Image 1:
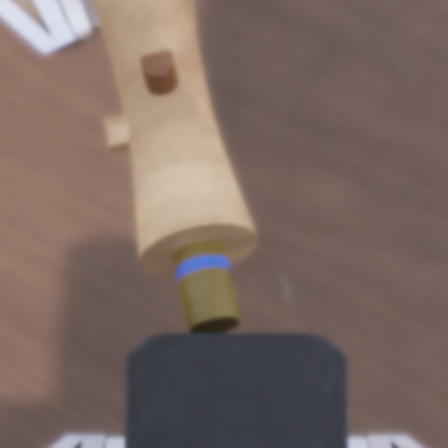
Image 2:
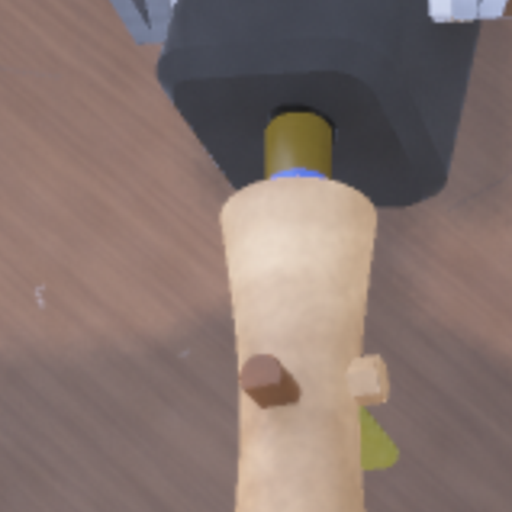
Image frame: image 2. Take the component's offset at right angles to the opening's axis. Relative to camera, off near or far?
Near

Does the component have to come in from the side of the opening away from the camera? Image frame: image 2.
No

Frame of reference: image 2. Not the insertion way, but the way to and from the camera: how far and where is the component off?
1.8 mm too close to the camera

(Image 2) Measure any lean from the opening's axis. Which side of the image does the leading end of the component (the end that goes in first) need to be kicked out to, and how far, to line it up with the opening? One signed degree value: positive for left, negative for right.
-13°

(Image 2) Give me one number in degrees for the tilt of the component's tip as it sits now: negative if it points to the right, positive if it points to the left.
+13°

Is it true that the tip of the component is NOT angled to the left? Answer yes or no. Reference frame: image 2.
no

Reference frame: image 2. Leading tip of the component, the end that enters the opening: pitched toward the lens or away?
Away

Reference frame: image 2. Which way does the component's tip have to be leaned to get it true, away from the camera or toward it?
Toward
